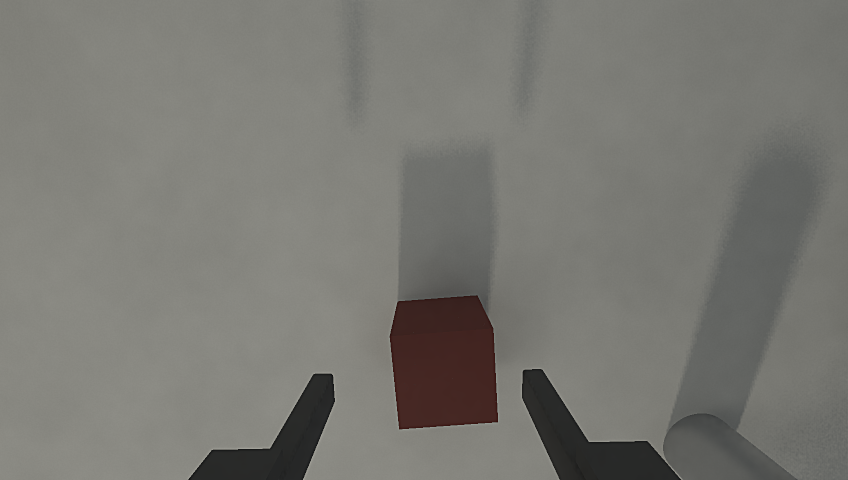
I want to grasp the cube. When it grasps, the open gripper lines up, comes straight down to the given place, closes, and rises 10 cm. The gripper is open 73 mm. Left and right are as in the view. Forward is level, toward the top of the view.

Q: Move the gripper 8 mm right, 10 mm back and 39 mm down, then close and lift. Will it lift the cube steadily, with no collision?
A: Yes

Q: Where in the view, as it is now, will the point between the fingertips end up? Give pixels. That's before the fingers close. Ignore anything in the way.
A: (442, 358)

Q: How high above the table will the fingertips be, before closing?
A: 24 mm

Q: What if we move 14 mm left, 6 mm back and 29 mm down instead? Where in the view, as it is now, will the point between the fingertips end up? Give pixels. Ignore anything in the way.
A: (396, 361)

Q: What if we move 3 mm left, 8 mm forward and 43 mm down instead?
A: (420, 321)

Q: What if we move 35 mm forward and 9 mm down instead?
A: (427, 292)

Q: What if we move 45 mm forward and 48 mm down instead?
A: (427, 248)
